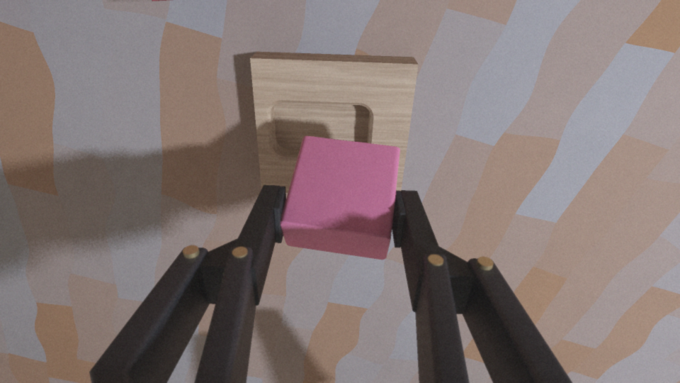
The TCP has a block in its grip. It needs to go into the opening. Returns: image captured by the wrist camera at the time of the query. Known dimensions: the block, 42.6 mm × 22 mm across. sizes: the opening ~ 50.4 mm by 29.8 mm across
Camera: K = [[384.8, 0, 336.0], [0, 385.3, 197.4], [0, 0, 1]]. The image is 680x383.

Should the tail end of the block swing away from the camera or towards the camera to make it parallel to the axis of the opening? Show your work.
If it were straight, the block would be seen about 26° from end-on
It's seen about 53° from end-on
Its tail end leans 53 - 26 = 27° away from the camera, so its leading end points towards the camera
Final answer: Towards
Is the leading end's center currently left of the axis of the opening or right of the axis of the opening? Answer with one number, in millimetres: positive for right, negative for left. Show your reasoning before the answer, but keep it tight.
Leading end at [350, 156], opening at [320, 132]
Gap along the axis ≈ 26.3 mm
Pushed straight in, it lands at [350, 133]
Its miss has a component of 30.4 px right
Scale that way ≈ 1.95 px/mm
Offset = 30.4 / 1.95 = 15.6 mm
Final answer: 15.6
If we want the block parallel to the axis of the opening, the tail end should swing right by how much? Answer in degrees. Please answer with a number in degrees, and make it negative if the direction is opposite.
6
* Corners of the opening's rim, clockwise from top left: [269, 102], [371, 106], [367, 160], [272, 157]
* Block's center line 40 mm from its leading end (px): [336, 234]
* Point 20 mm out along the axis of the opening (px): [317, 149]
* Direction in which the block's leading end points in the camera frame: [0.17, -0.84, 0.51]
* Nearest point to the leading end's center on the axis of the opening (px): [316, 155]
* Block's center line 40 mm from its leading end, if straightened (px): [351, 203]
